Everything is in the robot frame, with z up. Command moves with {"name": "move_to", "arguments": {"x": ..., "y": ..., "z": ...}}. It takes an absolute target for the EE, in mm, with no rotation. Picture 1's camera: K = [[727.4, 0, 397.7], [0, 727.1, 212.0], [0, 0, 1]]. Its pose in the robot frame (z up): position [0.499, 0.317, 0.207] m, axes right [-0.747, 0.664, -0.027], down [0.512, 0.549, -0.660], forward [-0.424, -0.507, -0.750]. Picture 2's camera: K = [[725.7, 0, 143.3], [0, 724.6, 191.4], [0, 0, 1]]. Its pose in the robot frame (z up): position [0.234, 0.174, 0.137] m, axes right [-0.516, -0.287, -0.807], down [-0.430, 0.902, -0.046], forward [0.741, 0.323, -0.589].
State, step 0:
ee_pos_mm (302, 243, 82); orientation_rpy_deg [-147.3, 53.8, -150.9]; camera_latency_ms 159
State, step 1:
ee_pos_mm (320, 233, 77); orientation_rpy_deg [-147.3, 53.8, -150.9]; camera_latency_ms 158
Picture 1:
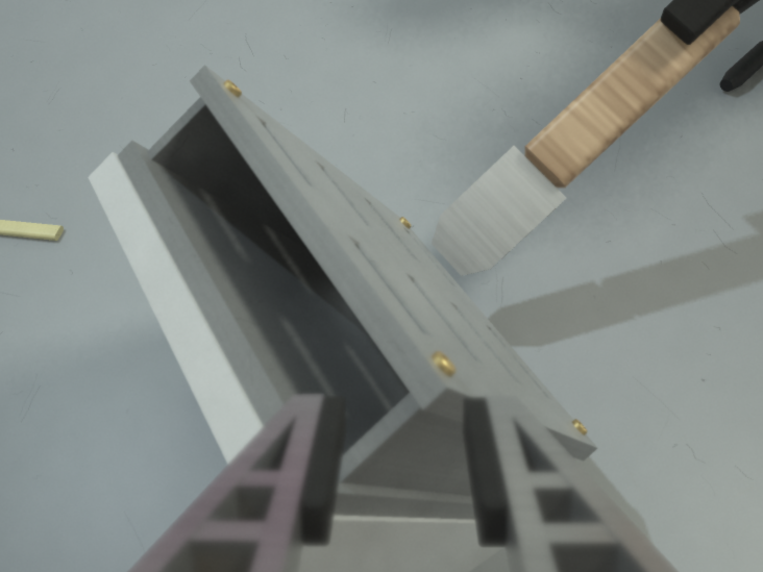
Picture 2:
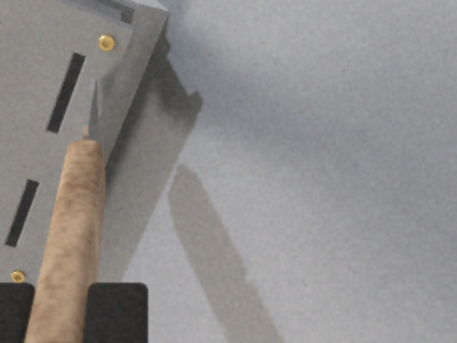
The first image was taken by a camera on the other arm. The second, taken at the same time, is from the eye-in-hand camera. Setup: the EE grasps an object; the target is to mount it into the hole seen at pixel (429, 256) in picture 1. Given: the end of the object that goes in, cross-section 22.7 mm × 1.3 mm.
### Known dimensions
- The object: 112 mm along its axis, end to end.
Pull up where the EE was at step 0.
(302, 243, 82)
